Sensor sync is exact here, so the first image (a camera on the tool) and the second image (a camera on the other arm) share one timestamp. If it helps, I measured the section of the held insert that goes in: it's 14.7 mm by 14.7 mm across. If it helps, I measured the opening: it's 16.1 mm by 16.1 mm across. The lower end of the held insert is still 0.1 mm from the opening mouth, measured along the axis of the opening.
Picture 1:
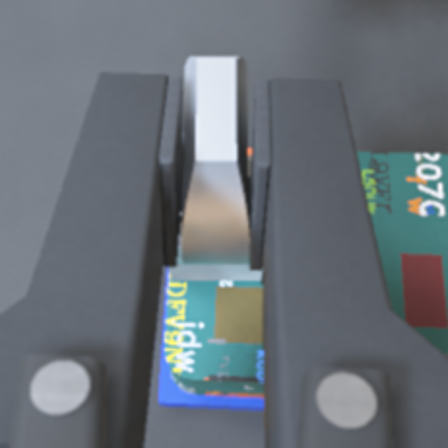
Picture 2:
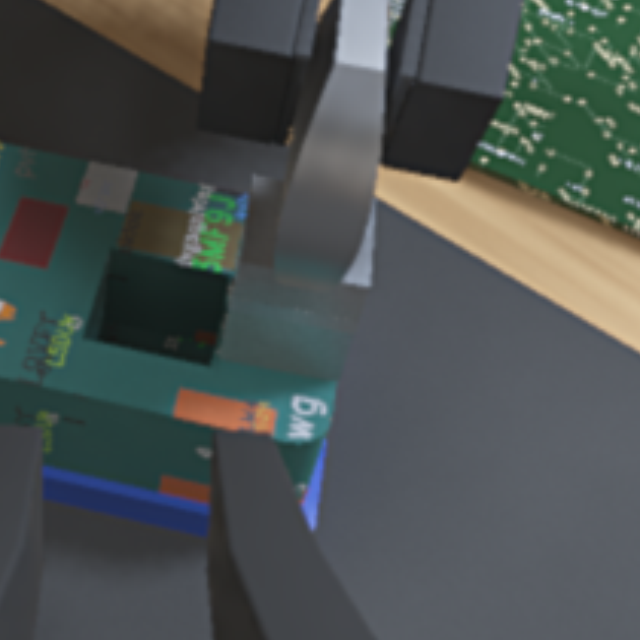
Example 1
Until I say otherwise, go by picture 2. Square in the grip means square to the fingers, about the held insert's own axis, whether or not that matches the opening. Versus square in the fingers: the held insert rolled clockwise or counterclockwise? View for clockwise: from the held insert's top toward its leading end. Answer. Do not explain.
counterclockwise
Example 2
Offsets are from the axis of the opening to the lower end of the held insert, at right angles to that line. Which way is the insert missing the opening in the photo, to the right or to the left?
It's missing it to the right.
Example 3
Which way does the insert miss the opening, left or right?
right
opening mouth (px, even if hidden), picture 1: (309, 238)
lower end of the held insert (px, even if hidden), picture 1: (215, 238)
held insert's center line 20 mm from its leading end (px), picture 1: (215, 193)
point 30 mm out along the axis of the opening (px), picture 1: (333, 165)
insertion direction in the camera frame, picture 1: [0.01, 0.45, 0.89]
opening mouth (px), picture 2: (158, 305)
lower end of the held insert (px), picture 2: (283, 327)
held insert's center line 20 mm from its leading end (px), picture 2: (313, 213)
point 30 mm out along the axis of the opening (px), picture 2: (186, 123)
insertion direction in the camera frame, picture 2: [-0.08, 0.69, 0.72]
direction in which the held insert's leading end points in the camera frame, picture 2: [-0.08, 0.69, 0.72]
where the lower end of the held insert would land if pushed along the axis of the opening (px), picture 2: (283, 328)
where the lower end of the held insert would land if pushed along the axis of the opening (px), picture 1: (215, 238)
